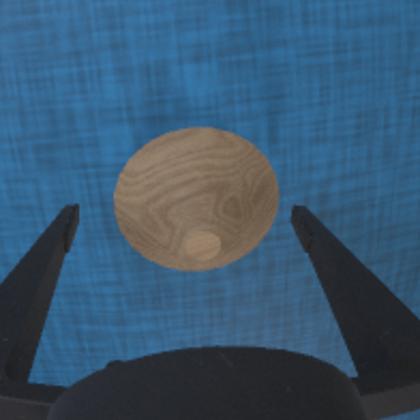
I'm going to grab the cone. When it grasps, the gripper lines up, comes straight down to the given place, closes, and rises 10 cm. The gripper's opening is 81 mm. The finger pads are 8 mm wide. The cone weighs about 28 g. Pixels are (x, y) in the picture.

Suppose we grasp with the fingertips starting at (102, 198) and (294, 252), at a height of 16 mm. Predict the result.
It slips out of the fingers as they lift.
